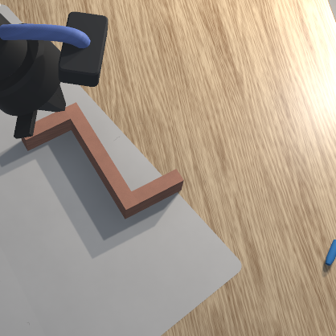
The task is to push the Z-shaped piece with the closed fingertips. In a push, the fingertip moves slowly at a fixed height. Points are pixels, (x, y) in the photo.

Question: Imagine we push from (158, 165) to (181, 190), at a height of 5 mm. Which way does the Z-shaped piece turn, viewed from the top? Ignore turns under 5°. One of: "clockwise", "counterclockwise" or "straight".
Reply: clockwise
